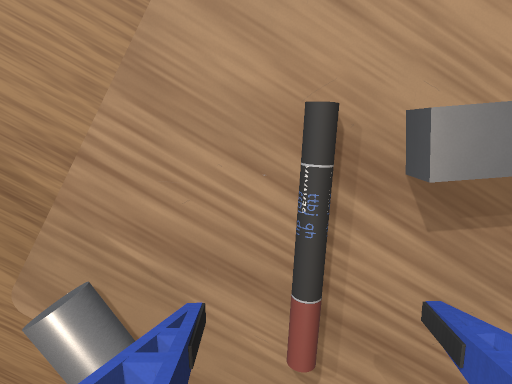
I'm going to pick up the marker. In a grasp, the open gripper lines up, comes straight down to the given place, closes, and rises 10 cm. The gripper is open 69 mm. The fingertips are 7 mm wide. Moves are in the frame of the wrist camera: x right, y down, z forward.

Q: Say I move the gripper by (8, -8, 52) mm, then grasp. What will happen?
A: The fingers miss it, and close on air.

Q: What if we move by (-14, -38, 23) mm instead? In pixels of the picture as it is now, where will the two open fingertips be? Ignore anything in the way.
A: (179, 194) and (356, 191)

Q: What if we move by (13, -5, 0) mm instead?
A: (245, 297) and (461, 295)

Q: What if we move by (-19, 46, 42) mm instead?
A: (177, 380) and (331, 380)

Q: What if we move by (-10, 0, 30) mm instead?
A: (193, 286) and (361, 284)

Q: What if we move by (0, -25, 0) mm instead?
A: (205, 235) and (421, 232)
